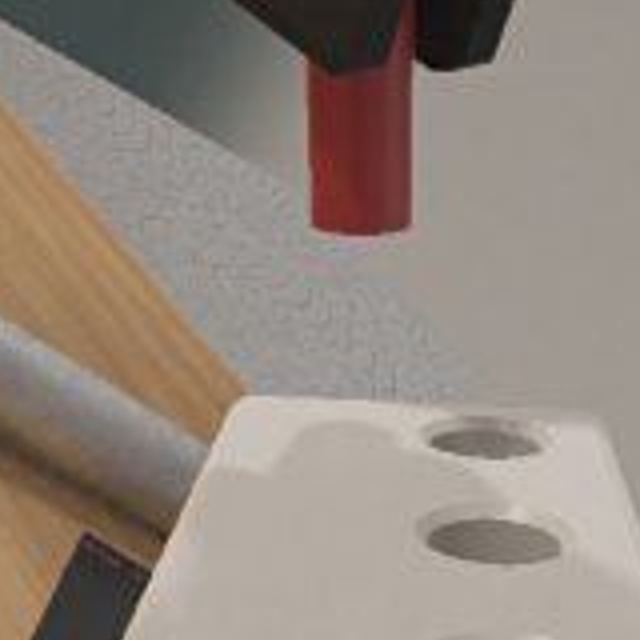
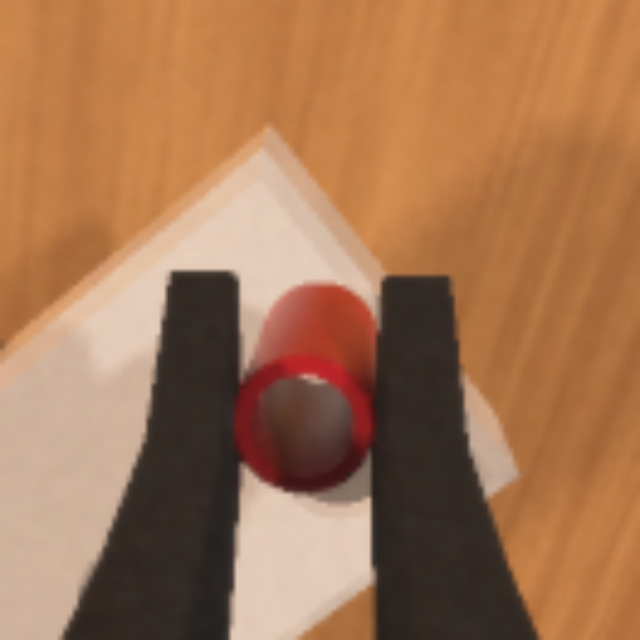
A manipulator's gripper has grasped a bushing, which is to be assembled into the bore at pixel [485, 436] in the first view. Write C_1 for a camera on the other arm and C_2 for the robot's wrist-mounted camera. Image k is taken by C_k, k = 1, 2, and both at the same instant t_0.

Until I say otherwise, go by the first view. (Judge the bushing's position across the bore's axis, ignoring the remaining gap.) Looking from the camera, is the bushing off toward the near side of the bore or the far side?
Far side
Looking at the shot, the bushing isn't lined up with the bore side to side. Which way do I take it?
Right
